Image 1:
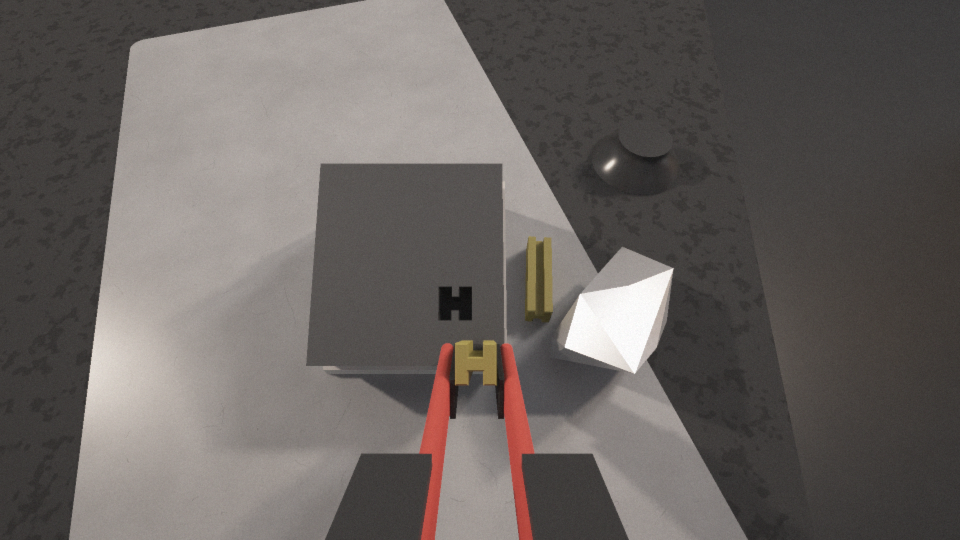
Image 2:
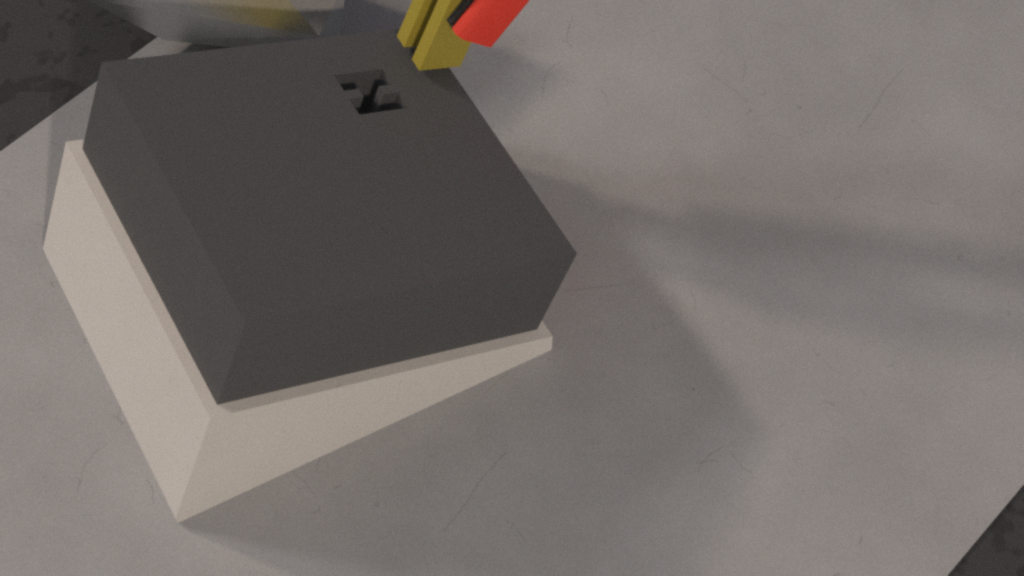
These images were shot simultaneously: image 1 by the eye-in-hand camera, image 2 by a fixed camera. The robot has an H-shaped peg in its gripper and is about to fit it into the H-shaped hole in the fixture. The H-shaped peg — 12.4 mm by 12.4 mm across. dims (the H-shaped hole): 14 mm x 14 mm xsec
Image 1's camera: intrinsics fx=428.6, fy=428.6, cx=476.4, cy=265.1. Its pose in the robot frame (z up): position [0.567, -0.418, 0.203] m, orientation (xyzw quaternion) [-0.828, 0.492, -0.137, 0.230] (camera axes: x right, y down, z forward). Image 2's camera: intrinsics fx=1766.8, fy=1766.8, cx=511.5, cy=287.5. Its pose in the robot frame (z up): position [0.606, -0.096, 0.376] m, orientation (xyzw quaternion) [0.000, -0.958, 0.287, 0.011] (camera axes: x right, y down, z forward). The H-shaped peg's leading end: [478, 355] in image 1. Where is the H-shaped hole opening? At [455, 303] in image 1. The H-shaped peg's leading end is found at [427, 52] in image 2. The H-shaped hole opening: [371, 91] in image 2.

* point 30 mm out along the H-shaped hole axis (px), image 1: [450, 294]
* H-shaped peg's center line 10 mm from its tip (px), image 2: [441, 23]
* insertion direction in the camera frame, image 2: [-0.33, 0.65, 0.68]
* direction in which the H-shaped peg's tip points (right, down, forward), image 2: [-0.36, 0.64, 0.68]
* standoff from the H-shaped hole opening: 1.0 mm
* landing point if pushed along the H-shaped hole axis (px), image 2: [426, 55]
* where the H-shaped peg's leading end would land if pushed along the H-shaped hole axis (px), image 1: [478, 355]

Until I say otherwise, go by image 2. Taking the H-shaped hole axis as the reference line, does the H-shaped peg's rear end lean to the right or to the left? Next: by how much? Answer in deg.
2.2° right

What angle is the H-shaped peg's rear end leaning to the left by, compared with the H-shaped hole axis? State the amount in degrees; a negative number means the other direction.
-2.2

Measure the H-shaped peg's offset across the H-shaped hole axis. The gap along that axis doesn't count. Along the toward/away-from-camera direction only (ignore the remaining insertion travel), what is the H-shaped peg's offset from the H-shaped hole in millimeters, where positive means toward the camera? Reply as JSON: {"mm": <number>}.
{"mm": -21.3}

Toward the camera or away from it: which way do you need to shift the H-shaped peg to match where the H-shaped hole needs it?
Toward

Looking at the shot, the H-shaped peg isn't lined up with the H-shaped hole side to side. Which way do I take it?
Left

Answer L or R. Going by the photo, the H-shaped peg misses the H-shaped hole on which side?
R
